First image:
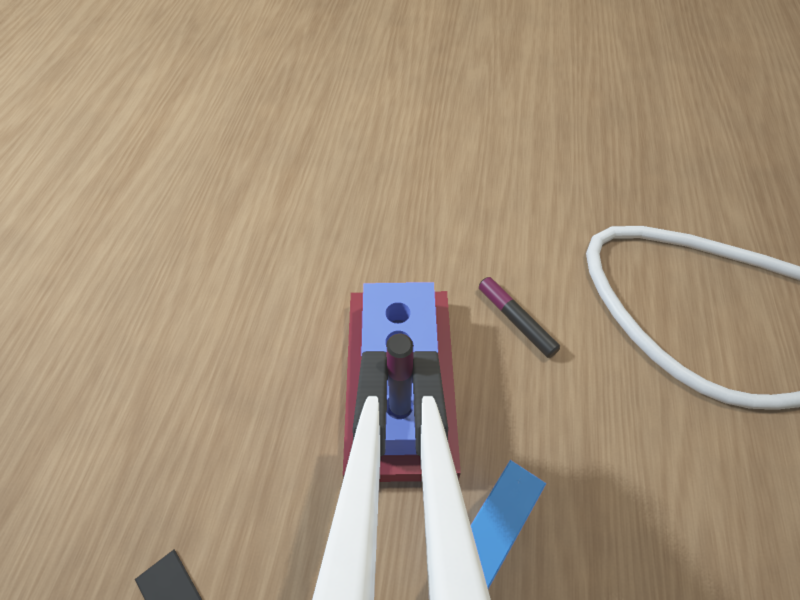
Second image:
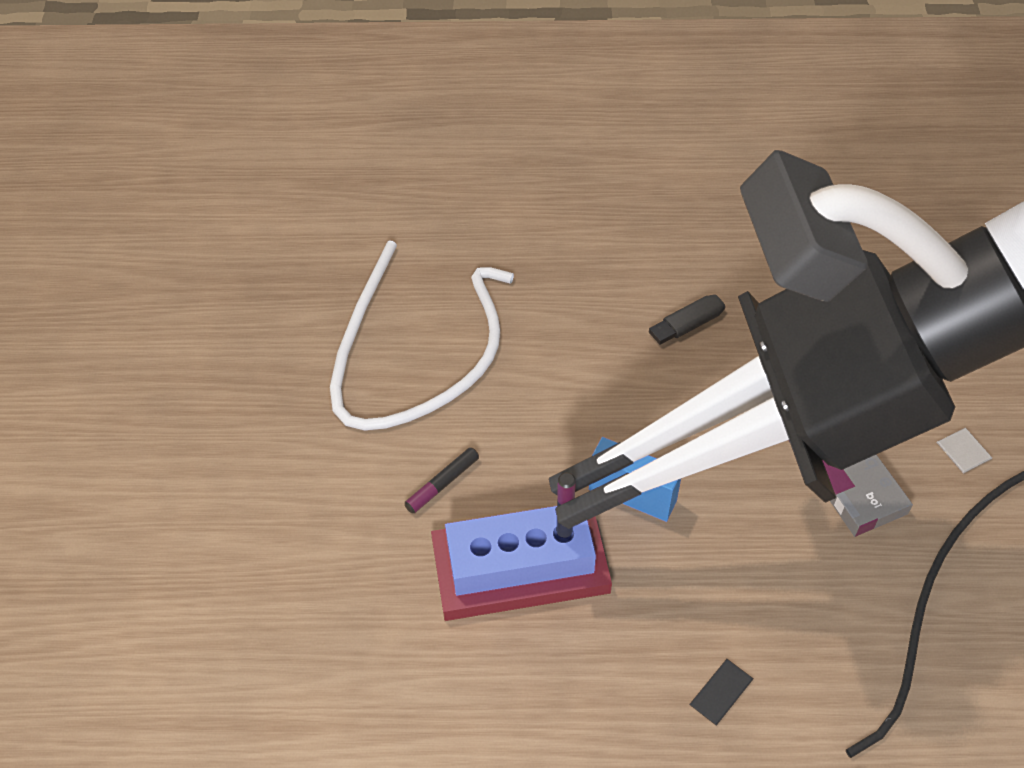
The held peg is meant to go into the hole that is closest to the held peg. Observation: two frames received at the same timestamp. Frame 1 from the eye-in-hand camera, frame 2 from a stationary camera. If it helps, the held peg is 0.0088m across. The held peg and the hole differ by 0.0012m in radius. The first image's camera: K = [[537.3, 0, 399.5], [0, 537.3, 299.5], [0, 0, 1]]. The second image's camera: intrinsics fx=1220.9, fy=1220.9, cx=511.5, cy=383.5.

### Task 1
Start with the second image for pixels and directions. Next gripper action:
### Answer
It's lined up and straight, so push it straight in.

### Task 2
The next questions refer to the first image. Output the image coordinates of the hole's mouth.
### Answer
(399, 406)

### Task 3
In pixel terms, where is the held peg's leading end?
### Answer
(400, 405)

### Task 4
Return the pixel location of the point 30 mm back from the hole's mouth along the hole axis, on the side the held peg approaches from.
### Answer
(398, 374)

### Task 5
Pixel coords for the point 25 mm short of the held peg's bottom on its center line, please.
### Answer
(400, 379)

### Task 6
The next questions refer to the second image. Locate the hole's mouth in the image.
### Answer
(563, 533)

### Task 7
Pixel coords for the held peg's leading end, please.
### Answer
(564, 530)

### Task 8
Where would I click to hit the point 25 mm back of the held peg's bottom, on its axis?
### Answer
(565, 506)

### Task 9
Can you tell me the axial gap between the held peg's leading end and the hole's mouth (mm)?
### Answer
2 mm

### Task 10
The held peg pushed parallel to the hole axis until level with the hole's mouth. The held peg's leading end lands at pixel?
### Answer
(564, 532)

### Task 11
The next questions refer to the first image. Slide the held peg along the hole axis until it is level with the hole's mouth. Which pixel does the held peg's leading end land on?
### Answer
(400, 407)

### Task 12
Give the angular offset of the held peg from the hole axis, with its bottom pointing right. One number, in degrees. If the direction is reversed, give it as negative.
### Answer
-0.4
